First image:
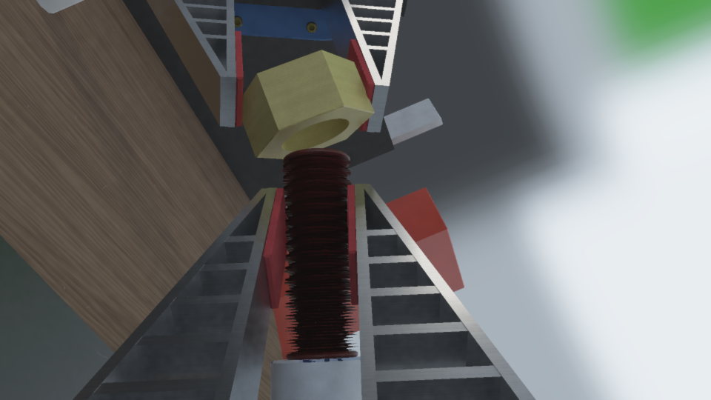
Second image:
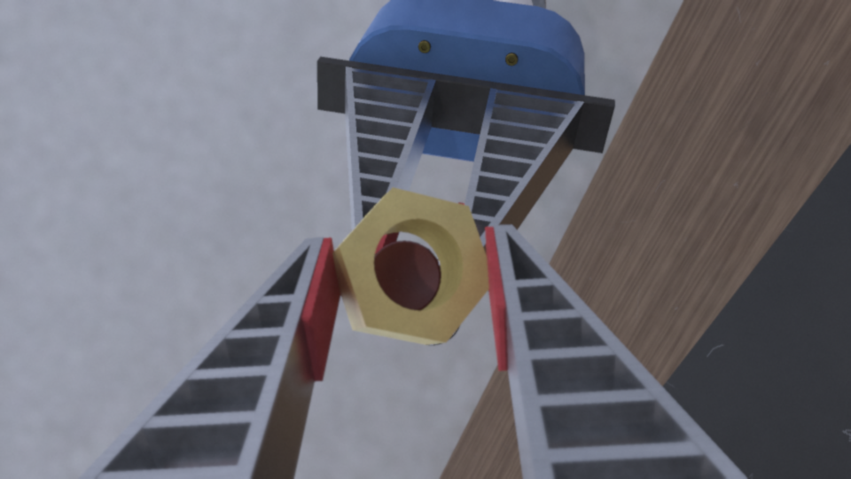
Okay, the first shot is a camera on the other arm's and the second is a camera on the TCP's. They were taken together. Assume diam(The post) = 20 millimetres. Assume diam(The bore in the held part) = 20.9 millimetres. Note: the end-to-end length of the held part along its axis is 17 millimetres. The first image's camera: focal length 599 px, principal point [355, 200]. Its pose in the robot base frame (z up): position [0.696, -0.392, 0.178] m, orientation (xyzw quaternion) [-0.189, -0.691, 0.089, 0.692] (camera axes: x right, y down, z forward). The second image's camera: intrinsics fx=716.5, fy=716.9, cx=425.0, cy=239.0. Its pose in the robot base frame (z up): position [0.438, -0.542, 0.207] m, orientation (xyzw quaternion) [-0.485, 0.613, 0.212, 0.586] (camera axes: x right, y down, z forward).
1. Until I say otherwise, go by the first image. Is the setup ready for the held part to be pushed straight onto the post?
No. Tilt the held part's back end 19° to the right and 2° away from the viewer, pivoting on its leading end. Then push it straight on.
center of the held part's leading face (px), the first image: [315, 135]
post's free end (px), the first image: [316, 158]
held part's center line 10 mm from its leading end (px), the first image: [303, 104]
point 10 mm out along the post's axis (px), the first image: [315, 125]
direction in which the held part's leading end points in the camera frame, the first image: [0.36, 0.92, -0.17]
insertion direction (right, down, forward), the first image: [0.04, 0.97, -0.24]
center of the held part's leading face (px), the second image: [401, 273]
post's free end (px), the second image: [403, 276]
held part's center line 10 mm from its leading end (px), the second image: [411, 268]
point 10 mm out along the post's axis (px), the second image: [400, 272]
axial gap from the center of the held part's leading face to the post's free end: 0.7 cm
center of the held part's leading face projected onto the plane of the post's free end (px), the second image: [403, 276]
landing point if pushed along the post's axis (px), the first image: [316, 158]
